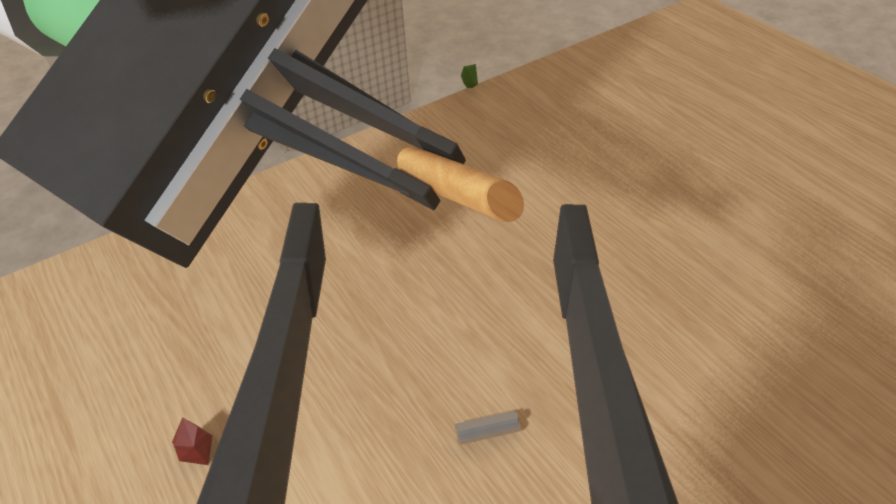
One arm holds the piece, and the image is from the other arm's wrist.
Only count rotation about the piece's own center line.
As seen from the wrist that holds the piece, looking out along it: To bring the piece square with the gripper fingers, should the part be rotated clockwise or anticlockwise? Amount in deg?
8° anticlockwise
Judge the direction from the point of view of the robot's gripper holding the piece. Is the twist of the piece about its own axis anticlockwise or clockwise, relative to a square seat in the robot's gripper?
clockwise
